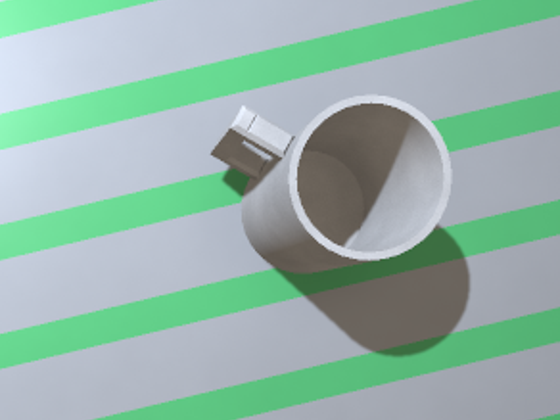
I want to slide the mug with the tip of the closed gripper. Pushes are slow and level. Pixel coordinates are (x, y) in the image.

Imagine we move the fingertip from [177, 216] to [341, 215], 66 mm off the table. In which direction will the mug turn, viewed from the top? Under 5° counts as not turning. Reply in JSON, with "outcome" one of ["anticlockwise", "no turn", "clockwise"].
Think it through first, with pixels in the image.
In the image, it goes mostly right.
The center of mass is at [317, 192]. Projected to the push's height, it's at [345, 177].
The push's line passes below the center of mass.
Pushing right, below the center of mass, turns it counterclockwise.
Answer: {"outcome": "anticlockwise"}
